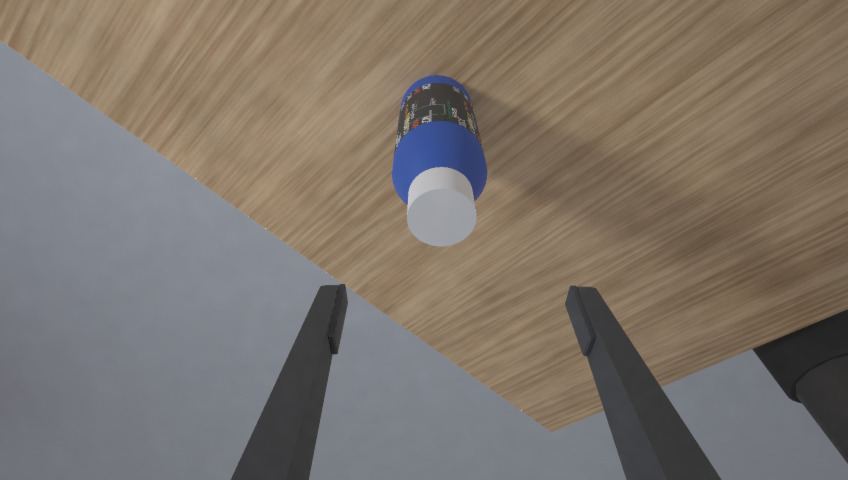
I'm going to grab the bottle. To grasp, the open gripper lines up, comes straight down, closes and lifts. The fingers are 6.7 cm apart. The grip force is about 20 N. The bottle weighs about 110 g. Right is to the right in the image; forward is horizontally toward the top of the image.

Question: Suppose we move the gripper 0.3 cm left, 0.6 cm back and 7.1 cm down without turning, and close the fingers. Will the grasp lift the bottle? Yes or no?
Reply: Yes

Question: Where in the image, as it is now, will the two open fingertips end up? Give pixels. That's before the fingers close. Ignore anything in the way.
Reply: (366, 189) and (517, 190)
